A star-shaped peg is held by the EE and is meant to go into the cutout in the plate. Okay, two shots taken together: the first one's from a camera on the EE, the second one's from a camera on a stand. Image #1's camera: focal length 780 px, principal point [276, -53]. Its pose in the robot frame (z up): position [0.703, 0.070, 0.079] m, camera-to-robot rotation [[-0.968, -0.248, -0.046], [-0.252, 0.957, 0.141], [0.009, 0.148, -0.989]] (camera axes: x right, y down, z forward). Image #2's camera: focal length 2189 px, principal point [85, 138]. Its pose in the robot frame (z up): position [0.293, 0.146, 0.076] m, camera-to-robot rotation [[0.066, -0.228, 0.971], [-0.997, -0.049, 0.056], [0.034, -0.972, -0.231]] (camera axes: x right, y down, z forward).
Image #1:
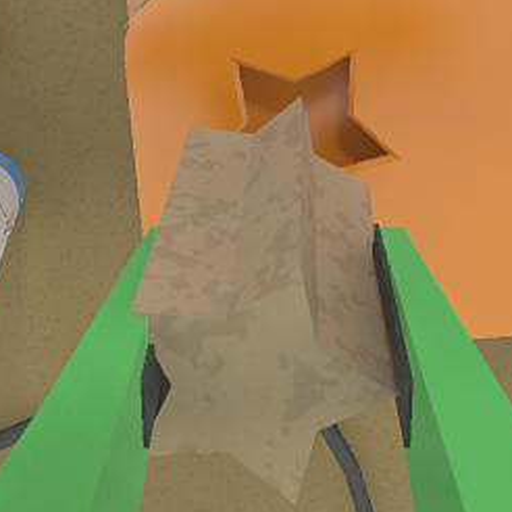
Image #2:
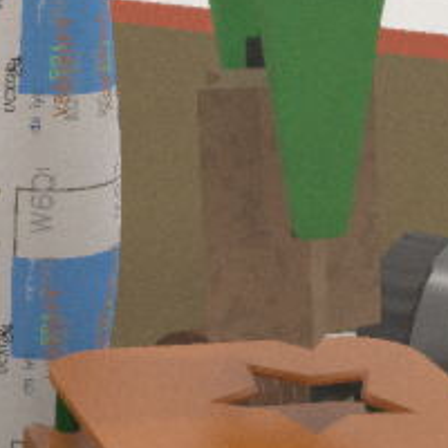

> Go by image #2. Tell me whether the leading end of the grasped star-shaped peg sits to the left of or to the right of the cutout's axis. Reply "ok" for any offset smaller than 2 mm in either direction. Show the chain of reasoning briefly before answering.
Leading end at [287, 324], cutout at [311, 395]
Gap along the axis ≈ 12.2 mm
Pushed straight in, it lands at [283, 385]
Its miss has a component of 27.7 px to the left
Scale that way ≈ 5.35 px/mm
Offset = 27.7 / 5.35 = 5.2 mm
Answer: left
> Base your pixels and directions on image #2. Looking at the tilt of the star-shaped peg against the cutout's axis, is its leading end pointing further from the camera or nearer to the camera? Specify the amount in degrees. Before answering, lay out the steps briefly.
Leading end at [287, 324]
20 mm back along its center line: [283, 220]
If it were straight, that would be at [293, 221]
The difference has a component of 0.5 px further from the camera
At about 1.42 px/mm, that's 0.5 / 1.42 = 0.4 mm
Its rear end leans asin(0.4 / 20) = 1° that way, so its leading end points nearer to the camera
Answer: 1° nearer
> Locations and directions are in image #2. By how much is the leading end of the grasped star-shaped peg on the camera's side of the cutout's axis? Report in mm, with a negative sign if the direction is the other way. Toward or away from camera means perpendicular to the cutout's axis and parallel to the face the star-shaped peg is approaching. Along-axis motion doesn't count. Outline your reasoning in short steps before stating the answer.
Image #2: leading end at [287, 324], cutout at [311, 395]
Image #1: leading end at [269, 182], cutout at [299, 135]
Let g be the gap along the axis, d the offset away from image #2's camera, and s the offset to the right in image #2
s ≈ -5.2 mm
In image #2 it looks 13.0 mm out along the axis: 0.94 g + 0.34 d = 13.0
In image #1 it looks -6.0 mm across the axis (right is positive): -0.92 d + 0.39 s = -6.0
Solving: g = 12.3 mm, d = 4.3 mm
Answer: -4.3
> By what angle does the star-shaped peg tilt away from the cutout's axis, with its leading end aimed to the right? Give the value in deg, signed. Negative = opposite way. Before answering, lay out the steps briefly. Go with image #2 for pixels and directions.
Leading end at [287, 324]
20 mm back along its center line: [283, 220]
If it were straight, that would be at [293, 221]
The difference has a component of 10.0 px to the left
At about 5.4 px/mm, that's 10.0 / 5.4 = 1.9 mm
Its rear end leans asin(1.9 / 20) = 5° that way, so its leading end points to the right
Answer: 5
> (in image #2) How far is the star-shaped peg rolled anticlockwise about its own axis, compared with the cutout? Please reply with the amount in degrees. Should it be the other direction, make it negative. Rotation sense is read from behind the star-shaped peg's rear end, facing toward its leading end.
13
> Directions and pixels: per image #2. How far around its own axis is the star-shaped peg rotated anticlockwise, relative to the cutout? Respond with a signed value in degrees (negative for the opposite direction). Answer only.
13
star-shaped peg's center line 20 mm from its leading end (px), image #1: [264, 250]
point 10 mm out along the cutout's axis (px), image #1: [301, 157]
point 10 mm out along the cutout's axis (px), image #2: [314, 344]
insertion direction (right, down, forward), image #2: [-0.03, 0.97, 0.23]
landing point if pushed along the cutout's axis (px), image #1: [269, 153]
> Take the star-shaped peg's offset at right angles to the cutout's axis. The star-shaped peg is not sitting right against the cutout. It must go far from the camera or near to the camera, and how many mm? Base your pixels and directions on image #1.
Near to the camera, by 3.4 mm.
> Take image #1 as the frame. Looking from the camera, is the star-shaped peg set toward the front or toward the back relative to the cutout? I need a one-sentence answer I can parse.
It is set toward the back.
